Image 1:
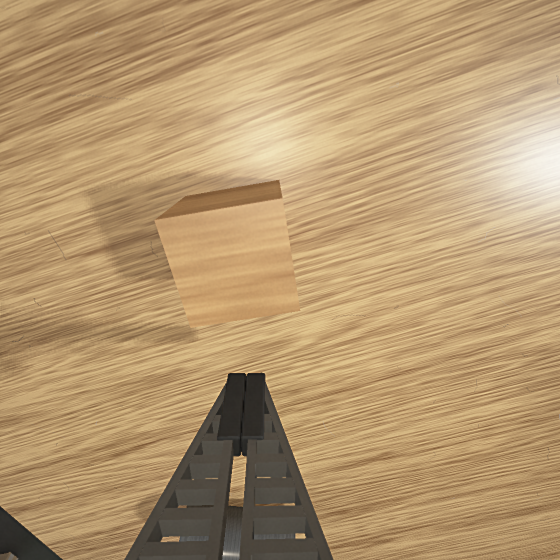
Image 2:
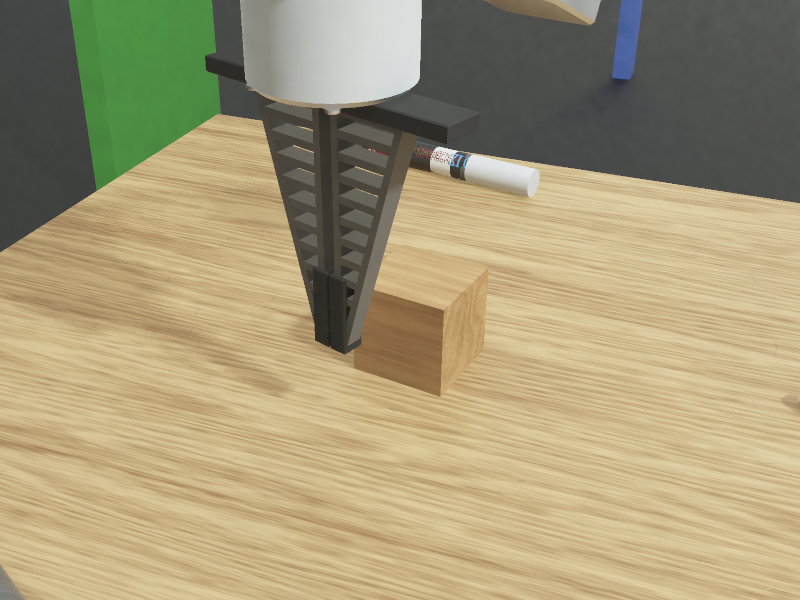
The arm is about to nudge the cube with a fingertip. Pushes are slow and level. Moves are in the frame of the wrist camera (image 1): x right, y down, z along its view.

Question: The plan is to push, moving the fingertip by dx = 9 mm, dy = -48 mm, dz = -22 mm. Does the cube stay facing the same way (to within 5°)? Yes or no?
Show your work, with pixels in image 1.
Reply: The push goes from [246, 381] to [266, 264].
In image 1, it goes mostly up.
The center of mass is at [238, 248]. Projected to the push's height, it's at [234, 263].
The push's line passes right of the center of mass.
Pushing up, right of the center of mass, turns it counterclockwise.
Answer: No

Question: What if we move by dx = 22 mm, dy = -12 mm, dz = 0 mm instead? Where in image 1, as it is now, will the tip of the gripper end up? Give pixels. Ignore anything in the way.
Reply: [298, 352]

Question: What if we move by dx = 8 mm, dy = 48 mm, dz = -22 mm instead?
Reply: [264, 536]
